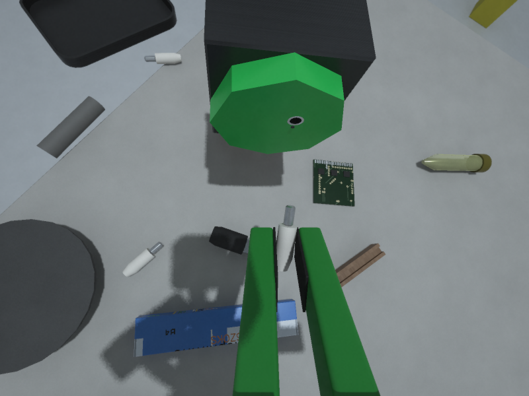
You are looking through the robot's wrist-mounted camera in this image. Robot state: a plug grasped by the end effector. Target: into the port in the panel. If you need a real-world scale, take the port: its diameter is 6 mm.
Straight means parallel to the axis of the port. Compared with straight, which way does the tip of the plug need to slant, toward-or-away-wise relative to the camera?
Away from the camera

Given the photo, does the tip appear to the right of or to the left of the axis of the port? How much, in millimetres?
5.0 mm left

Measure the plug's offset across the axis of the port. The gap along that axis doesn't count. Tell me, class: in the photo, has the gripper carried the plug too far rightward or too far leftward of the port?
It has carried it too far leftward.

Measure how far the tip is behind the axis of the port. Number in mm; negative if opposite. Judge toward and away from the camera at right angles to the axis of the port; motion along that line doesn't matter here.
19.4

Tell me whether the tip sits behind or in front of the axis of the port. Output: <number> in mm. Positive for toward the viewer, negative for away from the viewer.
-19.4

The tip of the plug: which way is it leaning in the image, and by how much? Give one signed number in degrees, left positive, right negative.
-11°

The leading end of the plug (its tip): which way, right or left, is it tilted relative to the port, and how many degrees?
Right, 11°
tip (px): (290, 205)
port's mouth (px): (295, 120)
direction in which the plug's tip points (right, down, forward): [0.13, -0.98, -0.13]
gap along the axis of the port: 38.9 mm
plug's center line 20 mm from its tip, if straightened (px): (292, 243)
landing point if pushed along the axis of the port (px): (287, 139)
